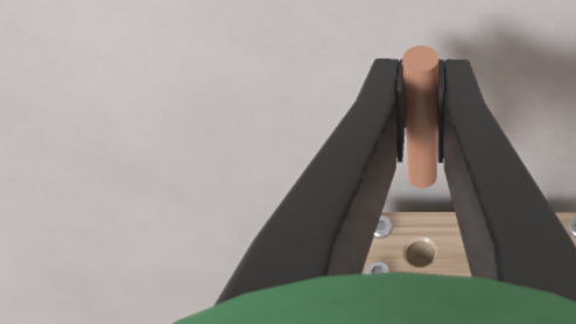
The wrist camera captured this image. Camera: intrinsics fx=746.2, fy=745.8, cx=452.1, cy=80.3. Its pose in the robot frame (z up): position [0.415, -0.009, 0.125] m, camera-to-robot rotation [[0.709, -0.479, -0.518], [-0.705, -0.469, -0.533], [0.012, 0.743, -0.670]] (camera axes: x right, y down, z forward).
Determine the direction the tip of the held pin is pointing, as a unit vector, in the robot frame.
[-0.72, -0.69, 0.00]

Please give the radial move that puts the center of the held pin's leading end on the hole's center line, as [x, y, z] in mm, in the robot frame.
[-0.6, 0.6, -2.1]

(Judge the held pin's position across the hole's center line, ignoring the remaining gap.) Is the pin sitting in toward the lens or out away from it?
in

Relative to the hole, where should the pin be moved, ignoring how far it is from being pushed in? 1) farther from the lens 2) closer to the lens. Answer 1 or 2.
1

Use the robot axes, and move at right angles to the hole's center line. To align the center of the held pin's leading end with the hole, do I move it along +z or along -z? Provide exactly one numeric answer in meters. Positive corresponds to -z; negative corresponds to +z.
0.0021
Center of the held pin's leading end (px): [422, 175]
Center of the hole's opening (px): [420, 252]
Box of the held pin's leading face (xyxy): [407, 163, 437, 188]
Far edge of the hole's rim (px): [420, 239]
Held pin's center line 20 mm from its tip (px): [421, 121]
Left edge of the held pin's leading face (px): [407, 175]
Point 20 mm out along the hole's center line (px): [419, 213]
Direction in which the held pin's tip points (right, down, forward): [-0.02, 0.67, 0.74]
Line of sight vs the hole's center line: 29°
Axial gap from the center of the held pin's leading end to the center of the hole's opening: 0.0396 m
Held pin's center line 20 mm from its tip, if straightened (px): [421, 121]
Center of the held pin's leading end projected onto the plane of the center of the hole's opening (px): [423, 259]
